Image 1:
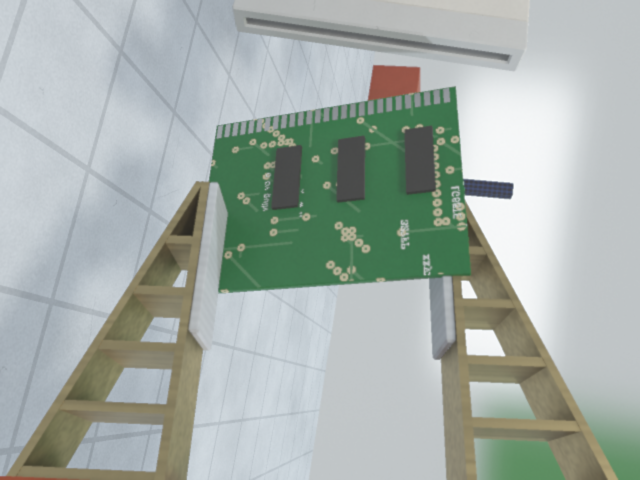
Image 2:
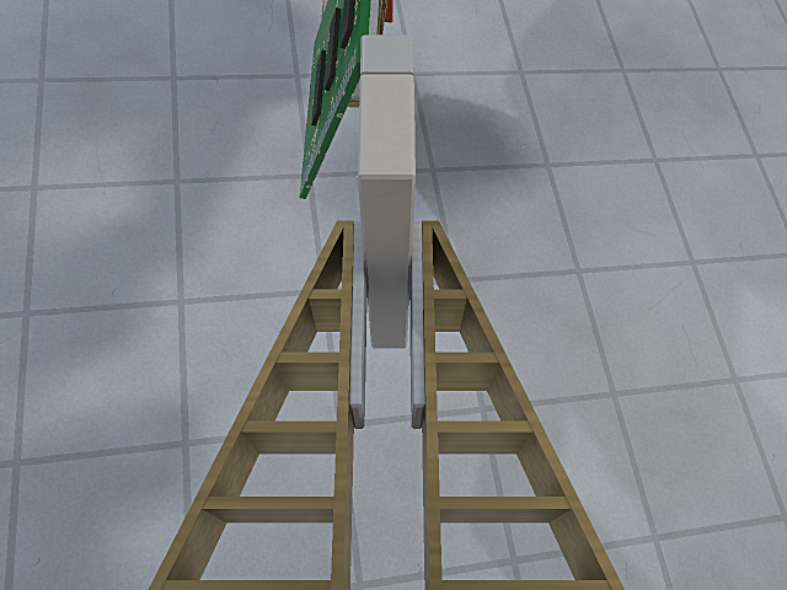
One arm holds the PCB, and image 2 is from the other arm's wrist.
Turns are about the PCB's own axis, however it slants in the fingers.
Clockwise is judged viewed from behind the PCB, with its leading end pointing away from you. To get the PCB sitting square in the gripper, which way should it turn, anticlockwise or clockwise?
clockwise
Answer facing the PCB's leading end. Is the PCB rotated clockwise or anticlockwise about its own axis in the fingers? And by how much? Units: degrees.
clockwise, 17 degrees
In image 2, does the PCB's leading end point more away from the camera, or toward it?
toward
